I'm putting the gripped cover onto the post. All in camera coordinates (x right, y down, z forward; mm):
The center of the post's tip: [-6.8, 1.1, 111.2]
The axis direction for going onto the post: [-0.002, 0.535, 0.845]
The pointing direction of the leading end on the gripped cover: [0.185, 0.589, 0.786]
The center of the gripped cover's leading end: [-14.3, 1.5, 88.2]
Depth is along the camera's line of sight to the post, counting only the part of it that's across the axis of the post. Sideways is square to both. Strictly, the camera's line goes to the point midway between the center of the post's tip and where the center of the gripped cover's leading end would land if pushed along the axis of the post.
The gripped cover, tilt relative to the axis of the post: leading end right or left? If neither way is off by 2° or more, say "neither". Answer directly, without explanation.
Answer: right
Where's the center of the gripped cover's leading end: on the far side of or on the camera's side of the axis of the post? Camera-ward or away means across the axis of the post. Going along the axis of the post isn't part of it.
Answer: camera's side
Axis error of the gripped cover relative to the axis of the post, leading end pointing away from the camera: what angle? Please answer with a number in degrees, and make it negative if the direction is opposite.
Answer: -7
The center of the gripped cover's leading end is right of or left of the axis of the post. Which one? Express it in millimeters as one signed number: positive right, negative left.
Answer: -9.8
